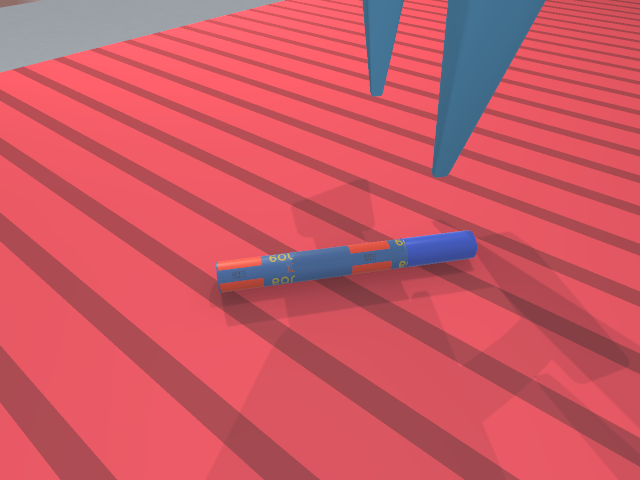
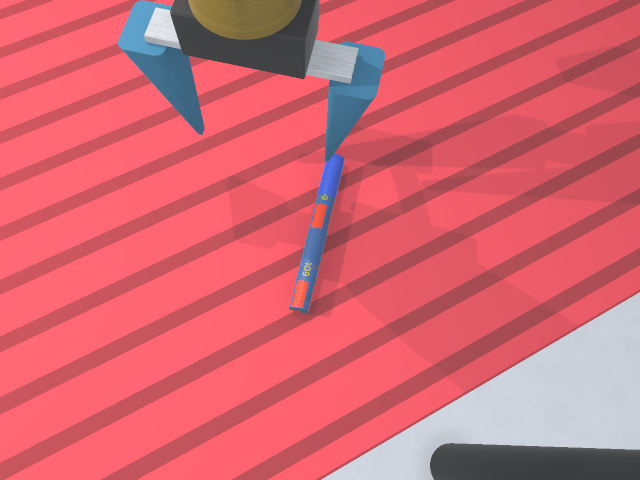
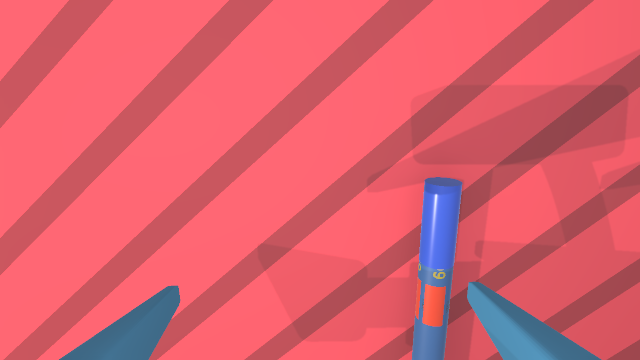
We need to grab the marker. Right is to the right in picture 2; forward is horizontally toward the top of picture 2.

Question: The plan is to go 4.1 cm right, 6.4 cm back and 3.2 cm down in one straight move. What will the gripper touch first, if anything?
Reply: Nothing
